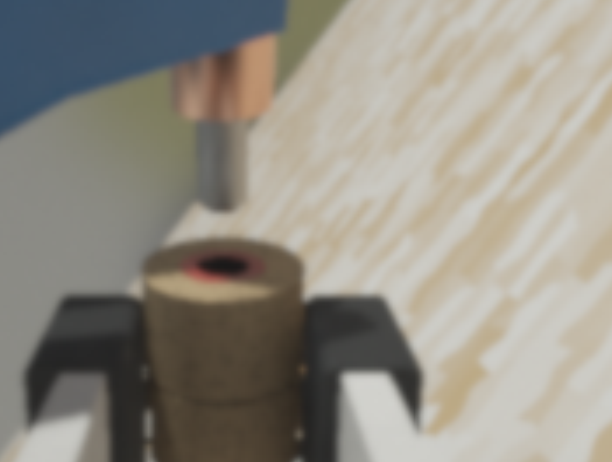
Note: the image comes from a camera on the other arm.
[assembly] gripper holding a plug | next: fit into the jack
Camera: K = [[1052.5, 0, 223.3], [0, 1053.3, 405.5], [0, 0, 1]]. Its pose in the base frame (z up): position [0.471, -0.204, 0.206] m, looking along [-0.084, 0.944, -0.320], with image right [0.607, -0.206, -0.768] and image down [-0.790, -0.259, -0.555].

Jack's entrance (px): [222, 266]
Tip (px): [222, 207]
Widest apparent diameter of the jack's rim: 55 px
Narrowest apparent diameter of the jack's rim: 22 px
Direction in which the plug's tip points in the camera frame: [0.01, 0.86, 0.50]
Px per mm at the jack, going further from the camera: 3.5
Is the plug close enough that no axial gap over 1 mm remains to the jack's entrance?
No
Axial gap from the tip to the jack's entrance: 6 mm
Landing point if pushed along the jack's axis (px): [223, 262]
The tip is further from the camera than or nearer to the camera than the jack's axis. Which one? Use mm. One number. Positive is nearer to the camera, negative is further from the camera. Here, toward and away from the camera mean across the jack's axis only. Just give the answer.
-1
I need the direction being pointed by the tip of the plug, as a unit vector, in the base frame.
[-0.72, 0.25, -0.65]
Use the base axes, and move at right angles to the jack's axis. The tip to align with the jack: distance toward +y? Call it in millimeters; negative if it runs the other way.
-1
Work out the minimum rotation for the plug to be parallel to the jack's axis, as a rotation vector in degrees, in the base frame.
[0, 0, 0]
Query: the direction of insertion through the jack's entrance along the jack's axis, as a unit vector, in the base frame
[-0.72, 0.25, -0.65]
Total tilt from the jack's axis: 0 degrees
